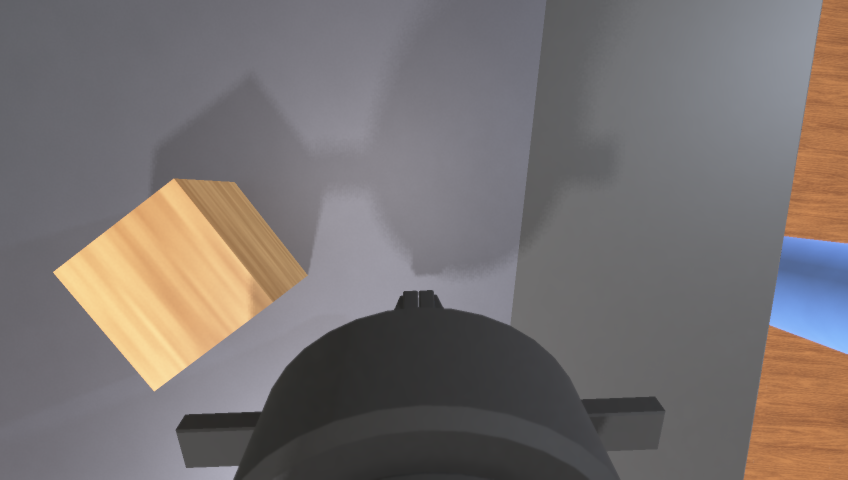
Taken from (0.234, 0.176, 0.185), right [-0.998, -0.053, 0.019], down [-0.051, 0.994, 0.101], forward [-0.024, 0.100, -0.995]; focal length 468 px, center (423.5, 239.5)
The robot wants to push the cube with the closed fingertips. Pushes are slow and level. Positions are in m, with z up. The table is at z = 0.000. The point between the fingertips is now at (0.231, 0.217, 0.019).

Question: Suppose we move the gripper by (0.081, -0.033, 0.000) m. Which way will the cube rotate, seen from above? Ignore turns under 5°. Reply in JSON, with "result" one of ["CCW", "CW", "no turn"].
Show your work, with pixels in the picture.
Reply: The push goes from (418, 306) to (194, 202).
In the picture, it goes mostly left.
The center of mass is at (199, 274). Projected to the push's height, it's at (205, 271).
The push's line passes above the center of mass.
Pushing left, above the center of mass, turns it counterclockwise.
Answer: {"result": "CCW"}
